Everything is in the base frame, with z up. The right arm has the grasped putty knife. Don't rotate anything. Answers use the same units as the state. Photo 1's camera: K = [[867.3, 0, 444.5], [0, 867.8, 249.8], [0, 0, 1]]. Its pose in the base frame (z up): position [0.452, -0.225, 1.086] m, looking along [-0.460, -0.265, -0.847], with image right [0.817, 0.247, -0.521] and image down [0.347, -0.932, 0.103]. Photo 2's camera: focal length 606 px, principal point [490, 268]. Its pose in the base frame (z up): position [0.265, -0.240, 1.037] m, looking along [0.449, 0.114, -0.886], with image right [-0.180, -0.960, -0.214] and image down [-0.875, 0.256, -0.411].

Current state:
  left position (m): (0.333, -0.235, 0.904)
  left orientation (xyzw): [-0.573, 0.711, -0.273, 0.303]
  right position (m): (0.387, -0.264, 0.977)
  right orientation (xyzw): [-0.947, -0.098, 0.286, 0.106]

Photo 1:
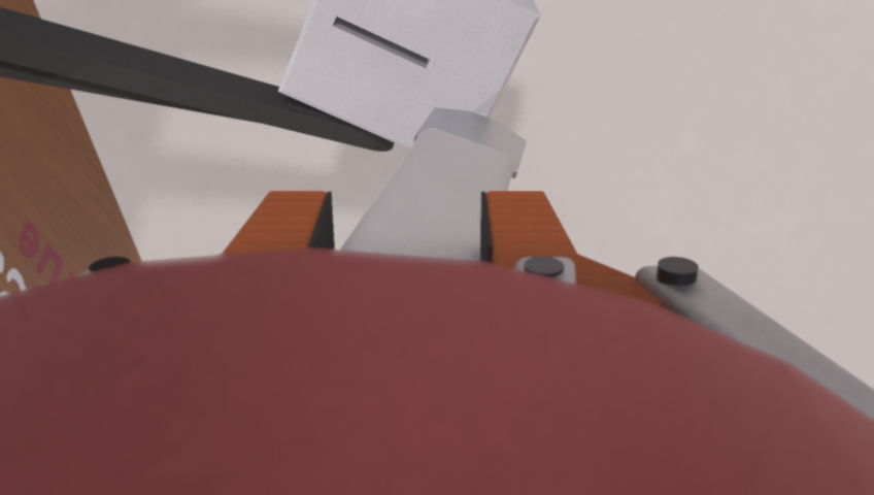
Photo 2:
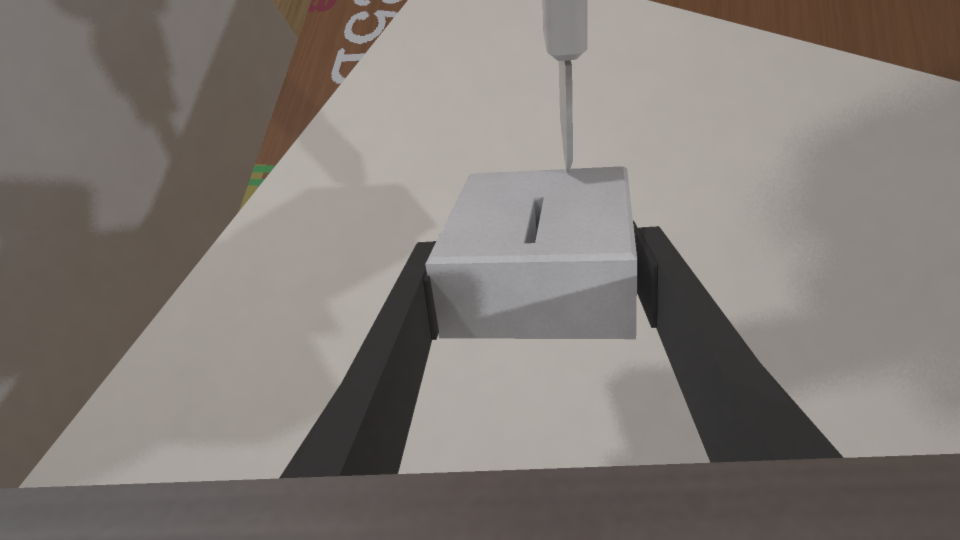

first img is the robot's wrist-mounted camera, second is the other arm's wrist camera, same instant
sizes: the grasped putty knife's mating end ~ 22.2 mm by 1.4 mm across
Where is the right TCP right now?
(0.387, -0.264, 0.977)
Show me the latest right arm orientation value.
[-0.947, -0.098, 0.286, 0.106]
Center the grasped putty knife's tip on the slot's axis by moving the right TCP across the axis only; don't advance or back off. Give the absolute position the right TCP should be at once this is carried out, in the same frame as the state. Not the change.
(0.366, -0.253, 0.994)
